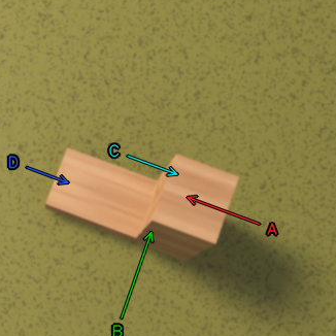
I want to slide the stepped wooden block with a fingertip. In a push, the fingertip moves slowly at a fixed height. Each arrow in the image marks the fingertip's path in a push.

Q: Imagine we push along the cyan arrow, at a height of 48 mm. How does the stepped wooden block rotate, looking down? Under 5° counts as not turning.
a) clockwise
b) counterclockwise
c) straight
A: a
